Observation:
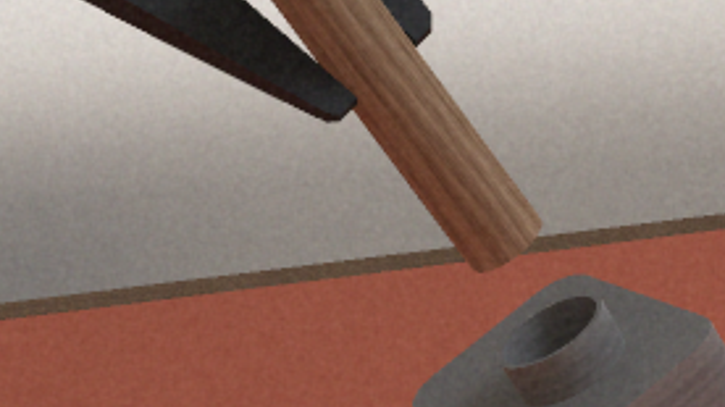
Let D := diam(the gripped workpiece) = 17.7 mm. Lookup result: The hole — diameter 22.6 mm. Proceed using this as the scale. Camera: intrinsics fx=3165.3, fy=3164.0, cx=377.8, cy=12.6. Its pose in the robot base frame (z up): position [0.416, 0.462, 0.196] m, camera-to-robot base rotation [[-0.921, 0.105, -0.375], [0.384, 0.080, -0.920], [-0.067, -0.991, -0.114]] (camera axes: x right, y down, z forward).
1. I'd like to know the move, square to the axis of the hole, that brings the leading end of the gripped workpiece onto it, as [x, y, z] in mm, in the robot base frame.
[0.6, -5.3, -0.3]
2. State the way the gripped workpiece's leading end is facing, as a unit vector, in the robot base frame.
[-0.55, -0.01, -0.83]
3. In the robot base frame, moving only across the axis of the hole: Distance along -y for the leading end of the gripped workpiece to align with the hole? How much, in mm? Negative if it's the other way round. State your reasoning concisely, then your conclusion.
Move right ≈ -2.1 mm, along [-0.84, 0.28, 0.47]
Move farther from the camera ≈ 4.9 mm, along [-0.24, -0.96, 0.14]
y: -2.1 × 0.28 + 4.9 × -0.96 = -5.3 mm
=> +5.3
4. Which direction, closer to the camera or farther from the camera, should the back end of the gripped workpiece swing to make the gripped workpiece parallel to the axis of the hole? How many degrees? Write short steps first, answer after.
Leading end at (506, 243)
50 mm back along its center line: (369, 58)
If it were straight, that would be at (382, 47)
The difference has a component of 2.0 px closer to the camera
At about 1.46 px/mm, that's 2.0 / 1.46 = 1.4 mm
Its back end leans asin(1.4 / 50) = 2° that way, so its leading end points farther from the camera
=> 2 degrees farther
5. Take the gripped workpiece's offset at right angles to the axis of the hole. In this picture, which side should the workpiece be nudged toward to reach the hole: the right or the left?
It should be nudged toward the left.
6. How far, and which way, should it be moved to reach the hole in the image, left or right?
2.1 mm left
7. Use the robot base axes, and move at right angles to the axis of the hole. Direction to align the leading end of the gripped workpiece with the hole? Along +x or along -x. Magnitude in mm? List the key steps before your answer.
Move right ≈ -2.1 mm, along [-0.84, 0.28, 0.47]
Move farther from the camera ≈ 4.9 mm, along [-0.24, -0.96, 0.14]
x: -2.1 × -0.84 + 4.9 × -0.24 = 0.6 mm
=> 0.6 mm +x
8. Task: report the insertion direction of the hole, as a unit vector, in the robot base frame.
[-0.49, 0.00, -0.87]
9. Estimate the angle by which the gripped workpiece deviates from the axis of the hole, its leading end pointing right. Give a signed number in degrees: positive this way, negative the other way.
+4
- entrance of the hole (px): (549, 330)
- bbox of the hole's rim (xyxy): [502, 296, 596, 364]
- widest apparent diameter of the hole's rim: 107 px
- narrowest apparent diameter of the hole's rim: 42 px
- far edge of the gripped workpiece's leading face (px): (497, 229)
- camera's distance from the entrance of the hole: 66.7 cm
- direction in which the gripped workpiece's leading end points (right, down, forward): [0.56, 0.77, 0.31]
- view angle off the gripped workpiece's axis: 67 degrees
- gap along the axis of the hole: 23.4 mm
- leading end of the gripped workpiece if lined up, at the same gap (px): (493, 241)
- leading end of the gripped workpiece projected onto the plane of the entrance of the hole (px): (562, 332)
